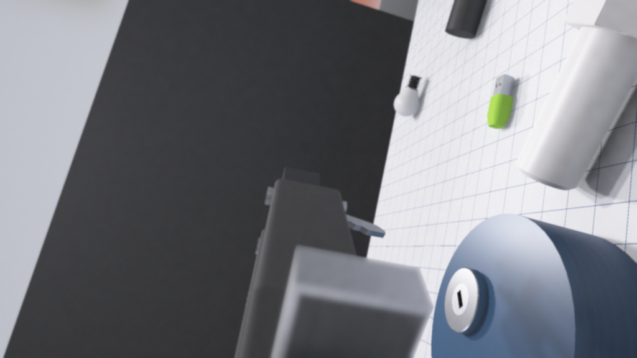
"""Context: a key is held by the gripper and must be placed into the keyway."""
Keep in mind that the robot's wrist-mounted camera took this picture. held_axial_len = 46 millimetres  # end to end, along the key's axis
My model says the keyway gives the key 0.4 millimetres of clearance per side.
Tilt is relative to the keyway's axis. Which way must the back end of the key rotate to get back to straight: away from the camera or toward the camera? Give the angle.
Away from the camera, 6°
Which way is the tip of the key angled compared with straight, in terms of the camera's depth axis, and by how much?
Away from the camera, 6°
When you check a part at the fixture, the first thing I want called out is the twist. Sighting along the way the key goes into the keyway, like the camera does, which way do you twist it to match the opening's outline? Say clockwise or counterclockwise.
clockwise
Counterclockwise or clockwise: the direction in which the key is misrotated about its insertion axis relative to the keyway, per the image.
counterclockwise
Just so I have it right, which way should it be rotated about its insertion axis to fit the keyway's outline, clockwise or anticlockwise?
Clockwise
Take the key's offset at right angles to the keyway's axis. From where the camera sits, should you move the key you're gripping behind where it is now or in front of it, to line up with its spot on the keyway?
Behind
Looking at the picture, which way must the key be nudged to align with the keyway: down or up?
Down
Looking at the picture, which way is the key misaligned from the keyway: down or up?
Up
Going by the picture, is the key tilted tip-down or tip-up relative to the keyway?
tip-down
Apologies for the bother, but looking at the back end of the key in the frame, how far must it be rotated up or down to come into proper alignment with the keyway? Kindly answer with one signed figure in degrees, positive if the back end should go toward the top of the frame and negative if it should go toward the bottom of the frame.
-5°
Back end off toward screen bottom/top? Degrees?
Toward screen top, 5°
